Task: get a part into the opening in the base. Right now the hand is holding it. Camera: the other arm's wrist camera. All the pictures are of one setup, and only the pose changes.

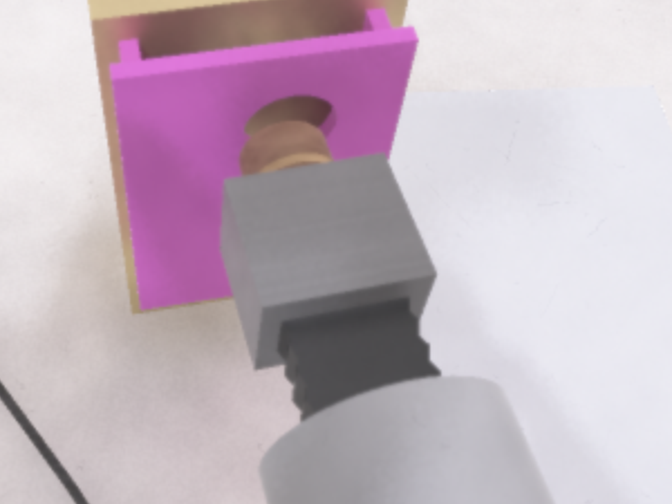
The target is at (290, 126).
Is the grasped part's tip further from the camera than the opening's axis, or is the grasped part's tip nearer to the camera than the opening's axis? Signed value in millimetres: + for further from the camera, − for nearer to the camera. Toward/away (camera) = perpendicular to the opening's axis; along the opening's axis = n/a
-2.1
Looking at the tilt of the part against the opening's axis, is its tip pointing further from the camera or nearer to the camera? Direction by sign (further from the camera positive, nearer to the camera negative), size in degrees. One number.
2
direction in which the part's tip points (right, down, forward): [-0.23, -0.77, 0.60]

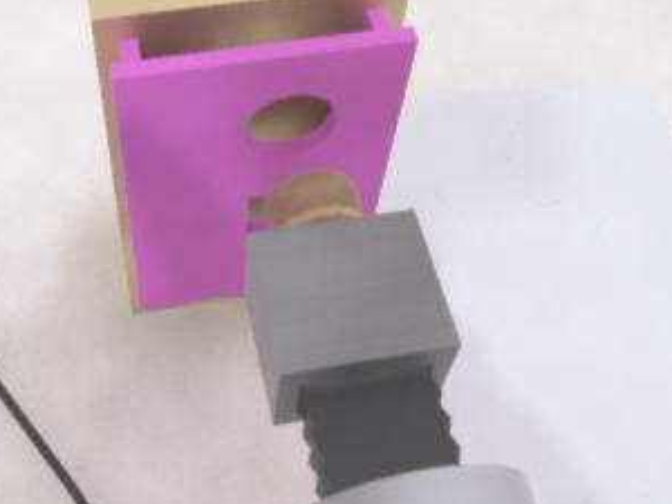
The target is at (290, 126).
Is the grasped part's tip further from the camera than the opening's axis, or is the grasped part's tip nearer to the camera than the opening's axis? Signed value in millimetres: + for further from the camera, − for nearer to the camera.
0.0
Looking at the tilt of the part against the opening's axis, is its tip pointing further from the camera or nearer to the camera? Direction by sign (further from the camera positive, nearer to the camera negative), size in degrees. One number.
0
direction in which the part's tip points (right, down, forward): [-0.18, -0.80, 0.57]

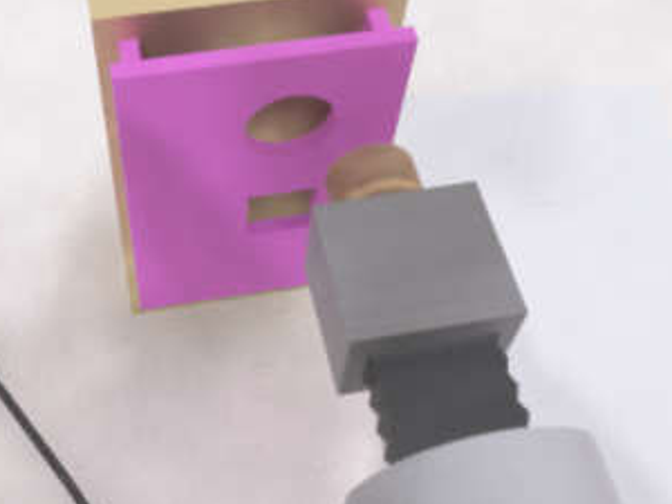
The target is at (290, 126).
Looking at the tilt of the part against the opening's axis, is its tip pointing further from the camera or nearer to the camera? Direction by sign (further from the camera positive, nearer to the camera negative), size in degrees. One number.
0
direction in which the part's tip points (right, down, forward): [-0.18, -0.80, 0.57]

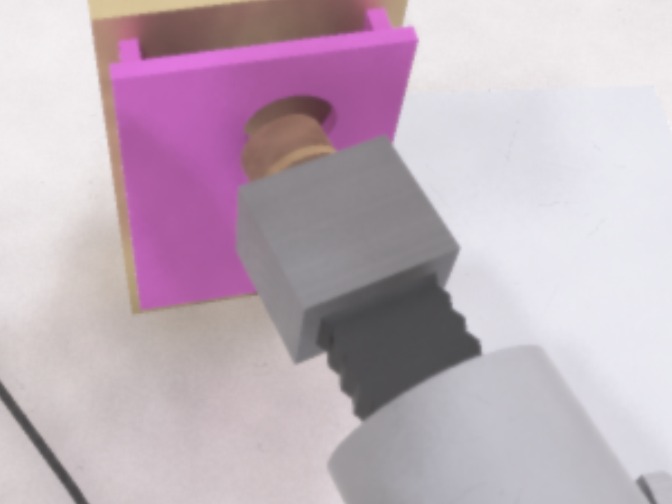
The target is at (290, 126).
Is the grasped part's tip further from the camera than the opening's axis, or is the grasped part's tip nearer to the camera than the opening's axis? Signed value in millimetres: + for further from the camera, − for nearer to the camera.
-0.9
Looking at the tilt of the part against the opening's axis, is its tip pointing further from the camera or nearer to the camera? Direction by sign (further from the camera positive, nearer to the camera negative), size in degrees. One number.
-3
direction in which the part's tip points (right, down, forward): [-0.40, -0.75, 0.53]

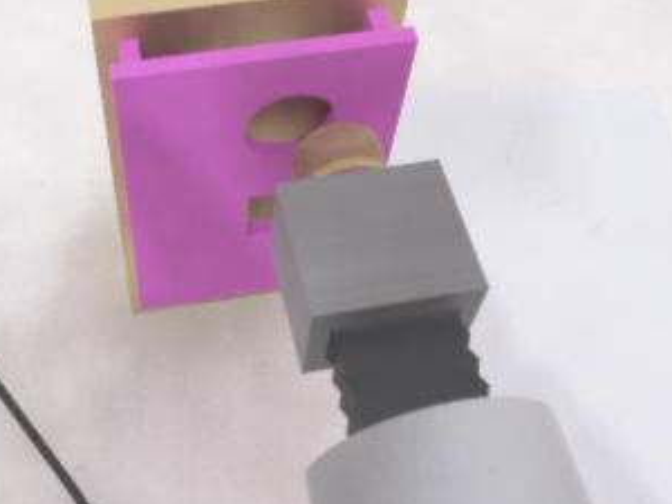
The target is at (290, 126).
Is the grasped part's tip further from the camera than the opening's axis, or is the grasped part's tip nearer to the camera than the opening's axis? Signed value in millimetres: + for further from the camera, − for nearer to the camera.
-0.9
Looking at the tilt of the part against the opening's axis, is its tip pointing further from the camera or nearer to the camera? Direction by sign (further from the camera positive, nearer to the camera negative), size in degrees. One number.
0
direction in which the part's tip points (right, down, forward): [-0.18, -0.80, 0.57]
